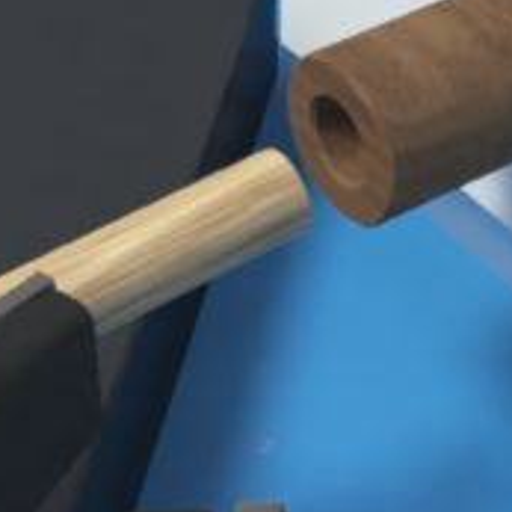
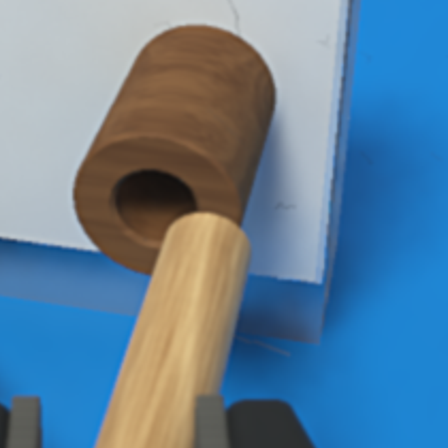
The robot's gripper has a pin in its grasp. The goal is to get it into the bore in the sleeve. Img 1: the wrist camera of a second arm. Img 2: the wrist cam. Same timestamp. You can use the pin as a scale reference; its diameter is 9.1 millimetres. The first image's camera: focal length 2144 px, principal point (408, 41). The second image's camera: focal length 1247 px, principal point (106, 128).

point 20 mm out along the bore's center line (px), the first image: (178, 211)
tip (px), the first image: (285, 190)
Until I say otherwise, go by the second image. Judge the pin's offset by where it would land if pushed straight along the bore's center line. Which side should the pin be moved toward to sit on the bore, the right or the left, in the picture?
left
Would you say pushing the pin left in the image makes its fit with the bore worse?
No
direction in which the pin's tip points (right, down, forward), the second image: [0.24, -0.53, 0.81]
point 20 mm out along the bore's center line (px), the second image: (112, 316)
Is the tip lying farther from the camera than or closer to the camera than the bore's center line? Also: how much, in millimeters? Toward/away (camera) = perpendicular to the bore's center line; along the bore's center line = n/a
closer, 6 mm
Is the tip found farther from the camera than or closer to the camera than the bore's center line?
closer
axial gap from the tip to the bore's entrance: 12 mm
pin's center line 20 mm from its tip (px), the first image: (114, 274)
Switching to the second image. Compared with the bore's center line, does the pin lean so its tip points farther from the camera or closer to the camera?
closer
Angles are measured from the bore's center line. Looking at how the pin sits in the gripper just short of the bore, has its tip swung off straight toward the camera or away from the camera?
Its tip has swung 2.3° toward the camera.
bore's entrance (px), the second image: (155, 209)
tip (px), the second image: (207, 249)
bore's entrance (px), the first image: (337, 142)
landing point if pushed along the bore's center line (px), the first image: (383, 147)
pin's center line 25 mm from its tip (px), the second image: (158, 423)
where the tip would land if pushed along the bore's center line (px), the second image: (227, 186)
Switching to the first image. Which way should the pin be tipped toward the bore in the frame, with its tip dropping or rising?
dropping
